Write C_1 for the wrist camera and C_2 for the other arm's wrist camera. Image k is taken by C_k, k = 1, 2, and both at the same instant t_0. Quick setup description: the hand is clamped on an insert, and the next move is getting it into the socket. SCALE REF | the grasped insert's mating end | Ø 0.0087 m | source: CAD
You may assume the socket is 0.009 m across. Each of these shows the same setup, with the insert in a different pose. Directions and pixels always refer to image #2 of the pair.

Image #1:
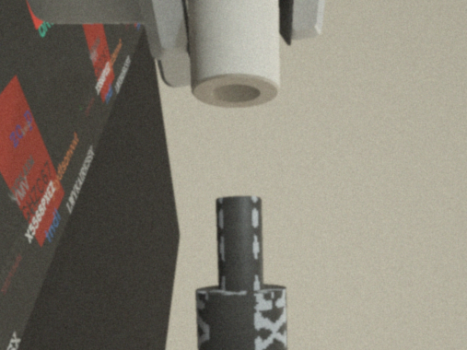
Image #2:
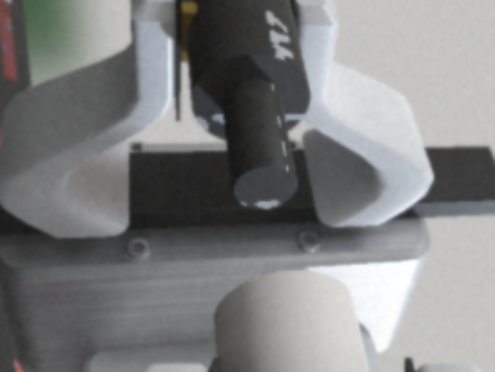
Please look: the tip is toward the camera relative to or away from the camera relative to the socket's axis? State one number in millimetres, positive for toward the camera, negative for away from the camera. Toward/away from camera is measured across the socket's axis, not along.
0
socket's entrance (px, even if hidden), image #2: (283, 309)
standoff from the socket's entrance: 19 mm

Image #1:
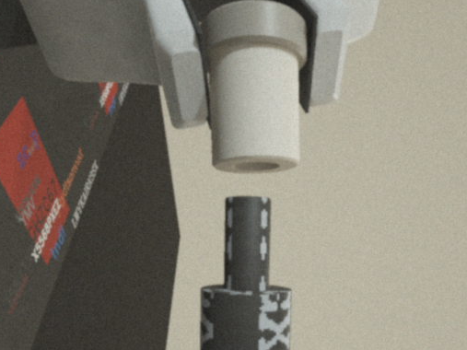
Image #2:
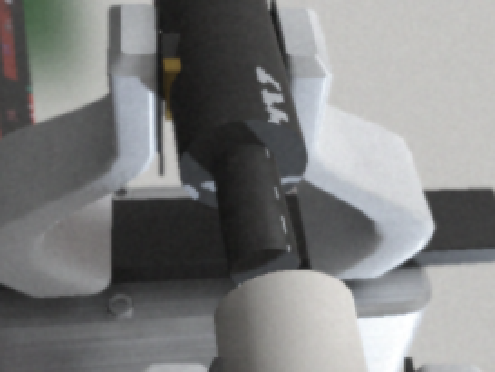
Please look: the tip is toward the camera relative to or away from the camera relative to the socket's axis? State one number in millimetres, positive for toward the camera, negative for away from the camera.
0
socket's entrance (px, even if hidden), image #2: (283, 309)
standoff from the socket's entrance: 6 mm

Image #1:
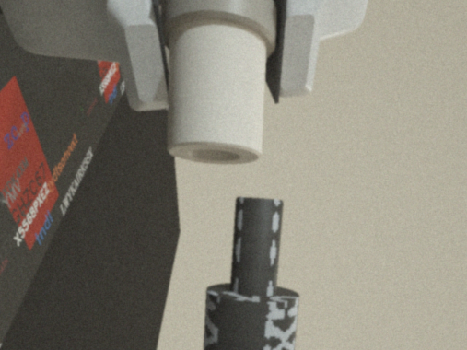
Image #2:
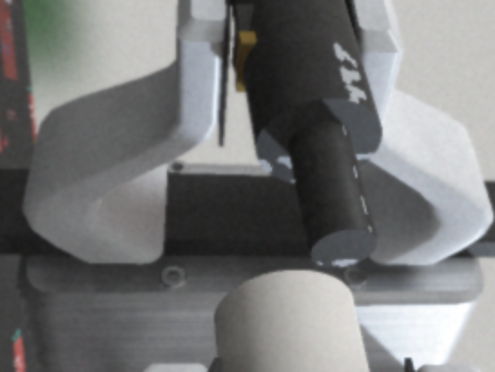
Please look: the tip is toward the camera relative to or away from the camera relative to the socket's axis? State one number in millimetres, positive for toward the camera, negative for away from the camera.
0
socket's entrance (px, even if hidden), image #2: (283, 309)
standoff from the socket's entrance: 7 mm

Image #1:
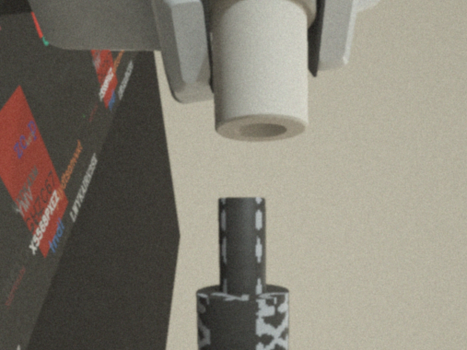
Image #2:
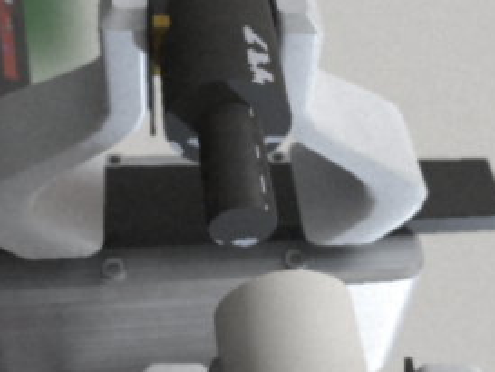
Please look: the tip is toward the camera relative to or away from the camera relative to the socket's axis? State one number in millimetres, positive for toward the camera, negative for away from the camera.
+2
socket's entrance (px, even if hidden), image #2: (283, 309)
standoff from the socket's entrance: 11 mm
